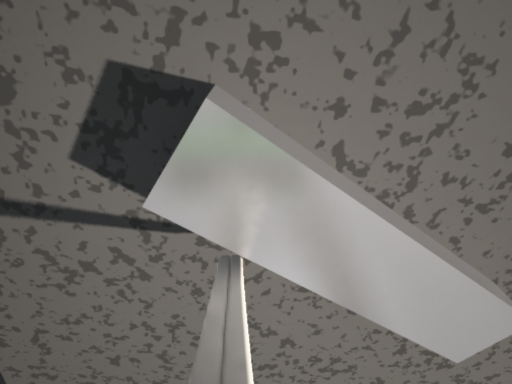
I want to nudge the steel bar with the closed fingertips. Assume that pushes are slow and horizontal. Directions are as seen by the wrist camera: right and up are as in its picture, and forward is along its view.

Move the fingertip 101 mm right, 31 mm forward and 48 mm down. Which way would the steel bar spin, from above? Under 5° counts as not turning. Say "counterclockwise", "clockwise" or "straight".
straight
